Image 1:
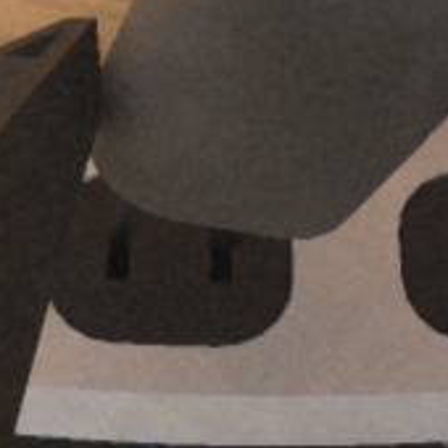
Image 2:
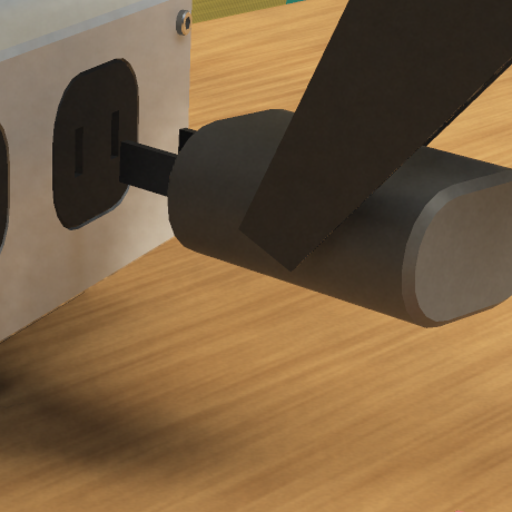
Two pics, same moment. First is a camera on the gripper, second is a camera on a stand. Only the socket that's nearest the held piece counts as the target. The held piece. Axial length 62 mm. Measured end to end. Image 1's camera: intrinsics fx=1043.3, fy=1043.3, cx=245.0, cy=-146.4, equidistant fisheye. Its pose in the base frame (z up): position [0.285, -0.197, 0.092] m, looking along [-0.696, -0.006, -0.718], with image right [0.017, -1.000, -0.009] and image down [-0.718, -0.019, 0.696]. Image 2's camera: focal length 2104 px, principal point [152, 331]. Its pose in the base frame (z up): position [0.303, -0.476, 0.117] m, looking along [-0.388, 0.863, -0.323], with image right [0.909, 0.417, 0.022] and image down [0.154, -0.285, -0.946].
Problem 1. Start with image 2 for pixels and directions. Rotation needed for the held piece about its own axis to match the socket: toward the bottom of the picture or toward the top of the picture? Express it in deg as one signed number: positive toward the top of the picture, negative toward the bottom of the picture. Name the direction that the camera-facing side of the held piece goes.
0

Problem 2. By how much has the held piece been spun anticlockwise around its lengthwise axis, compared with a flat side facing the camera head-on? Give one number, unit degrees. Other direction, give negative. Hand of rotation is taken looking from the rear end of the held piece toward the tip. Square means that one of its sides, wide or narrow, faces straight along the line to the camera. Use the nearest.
+20

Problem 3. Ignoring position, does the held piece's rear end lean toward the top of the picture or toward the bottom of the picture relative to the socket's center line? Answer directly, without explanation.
down

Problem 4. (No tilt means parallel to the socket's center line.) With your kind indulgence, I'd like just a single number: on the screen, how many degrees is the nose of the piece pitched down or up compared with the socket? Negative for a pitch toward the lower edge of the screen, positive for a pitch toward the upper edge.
+6°

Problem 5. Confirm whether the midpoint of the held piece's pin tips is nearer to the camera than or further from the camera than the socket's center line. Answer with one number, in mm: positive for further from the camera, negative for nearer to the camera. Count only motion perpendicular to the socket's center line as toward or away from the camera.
-1

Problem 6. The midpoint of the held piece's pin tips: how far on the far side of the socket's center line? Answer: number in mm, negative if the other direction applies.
-1

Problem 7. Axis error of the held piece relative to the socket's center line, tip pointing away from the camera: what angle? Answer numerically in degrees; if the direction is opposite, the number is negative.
+19

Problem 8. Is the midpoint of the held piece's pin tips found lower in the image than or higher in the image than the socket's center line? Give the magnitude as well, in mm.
lower, 1 mm

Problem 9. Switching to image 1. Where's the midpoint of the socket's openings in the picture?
[169, 254]

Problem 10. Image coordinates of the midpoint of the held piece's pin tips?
[174, 219]

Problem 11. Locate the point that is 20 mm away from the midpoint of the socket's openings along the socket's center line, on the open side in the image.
[162, 180]

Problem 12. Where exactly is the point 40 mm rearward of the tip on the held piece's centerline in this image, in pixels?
[313, 24]

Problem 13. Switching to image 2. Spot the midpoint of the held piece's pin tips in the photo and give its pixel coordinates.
[151, 153]

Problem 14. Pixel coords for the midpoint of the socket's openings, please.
[97, 143]

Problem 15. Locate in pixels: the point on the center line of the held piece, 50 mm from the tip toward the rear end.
[409, 229]

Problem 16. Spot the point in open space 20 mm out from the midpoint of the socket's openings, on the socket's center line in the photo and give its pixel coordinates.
[216, 159]

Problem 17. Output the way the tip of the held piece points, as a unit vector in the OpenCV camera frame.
[-0.71, -0.26, 0.65]

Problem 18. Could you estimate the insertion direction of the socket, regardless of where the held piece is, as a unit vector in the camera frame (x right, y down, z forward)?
[-0.91, -0.15, 0.39]

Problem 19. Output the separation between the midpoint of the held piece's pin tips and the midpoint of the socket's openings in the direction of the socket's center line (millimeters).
10 mm

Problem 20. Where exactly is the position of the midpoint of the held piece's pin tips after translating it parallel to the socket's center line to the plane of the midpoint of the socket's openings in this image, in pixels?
[94, 146]

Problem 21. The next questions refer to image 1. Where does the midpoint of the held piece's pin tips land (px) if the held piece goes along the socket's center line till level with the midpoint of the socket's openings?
[177, 252]
